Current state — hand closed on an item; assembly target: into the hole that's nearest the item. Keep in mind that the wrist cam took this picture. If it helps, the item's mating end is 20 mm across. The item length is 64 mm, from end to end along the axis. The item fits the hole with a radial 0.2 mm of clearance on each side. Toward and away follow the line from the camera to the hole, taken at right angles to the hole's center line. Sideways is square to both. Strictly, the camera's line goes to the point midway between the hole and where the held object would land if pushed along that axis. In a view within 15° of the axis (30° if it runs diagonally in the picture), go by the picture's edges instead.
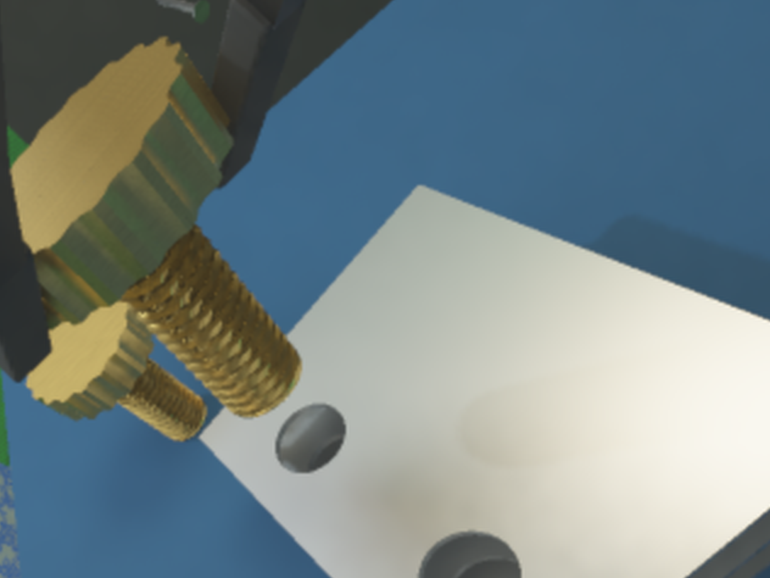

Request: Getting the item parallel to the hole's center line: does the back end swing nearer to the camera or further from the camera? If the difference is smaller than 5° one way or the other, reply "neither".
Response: Nearer
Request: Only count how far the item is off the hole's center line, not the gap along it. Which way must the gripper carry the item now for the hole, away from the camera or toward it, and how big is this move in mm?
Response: Away from the camera, 7 mm.
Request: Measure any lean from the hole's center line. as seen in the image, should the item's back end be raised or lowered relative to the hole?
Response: it should be lowered.
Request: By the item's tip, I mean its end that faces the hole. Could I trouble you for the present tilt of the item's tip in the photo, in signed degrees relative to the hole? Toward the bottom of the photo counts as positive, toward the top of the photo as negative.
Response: +5°
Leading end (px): (264,383)
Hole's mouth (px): (309,438)
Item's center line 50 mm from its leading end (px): (121,221)
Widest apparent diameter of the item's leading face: 84 px
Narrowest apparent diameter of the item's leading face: 51 px
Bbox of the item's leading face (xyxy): [230, 349, 301, 417]
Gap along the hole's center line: 35 mm
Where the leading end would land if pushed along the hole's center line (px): (332,445)
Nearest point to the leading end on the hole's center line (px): (239,377)
